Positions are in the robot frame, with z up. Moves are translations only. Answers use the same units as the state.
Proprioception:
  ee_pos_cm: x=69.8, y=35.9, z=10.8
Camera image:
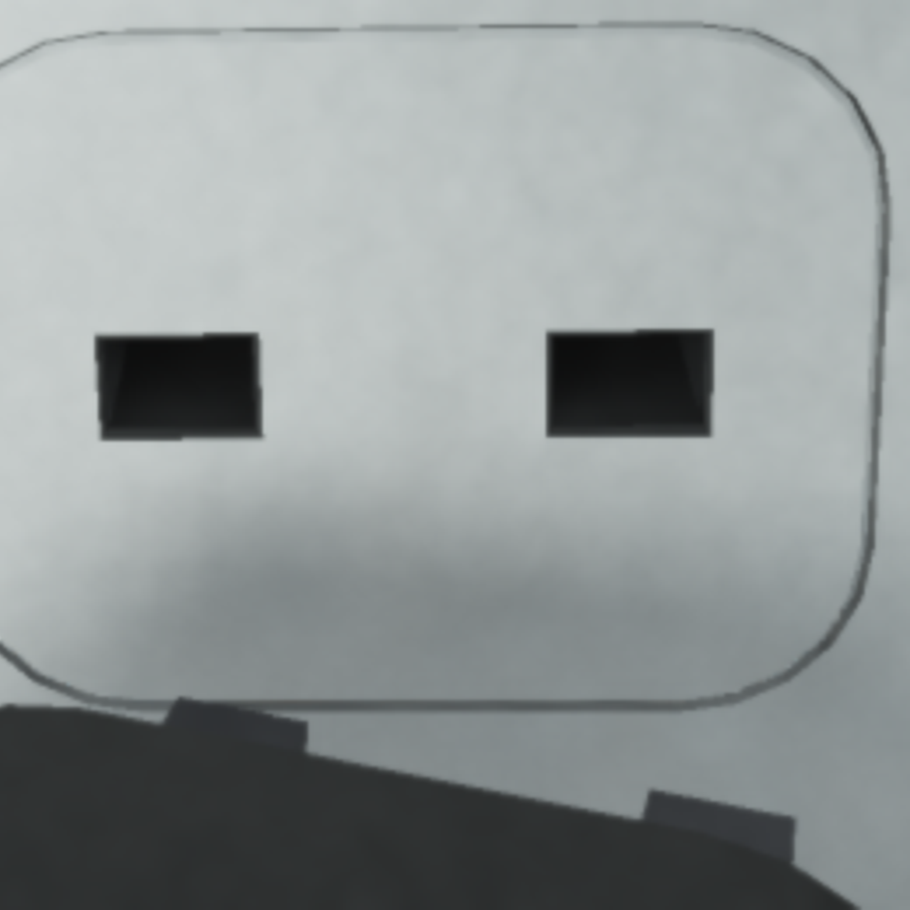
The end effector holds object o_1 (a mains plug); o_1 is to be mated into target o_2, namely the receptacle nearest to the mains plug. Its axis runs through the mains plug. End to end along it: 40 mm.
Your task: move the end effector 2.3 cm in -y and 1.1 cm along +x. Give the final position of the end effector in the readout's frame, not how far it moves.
x=70.9, y=33.6, z=10.8
